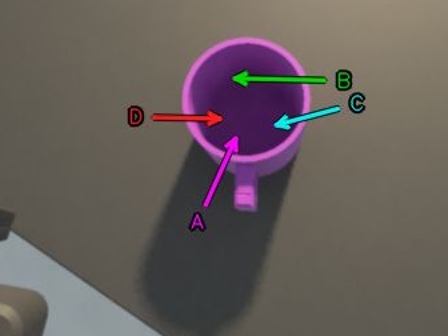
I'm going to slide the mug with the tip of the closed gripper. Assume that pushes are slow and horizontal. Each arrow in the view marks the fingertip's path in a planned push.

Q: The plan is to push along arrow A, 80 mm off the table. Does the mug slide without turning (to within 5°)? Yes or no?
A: Yes
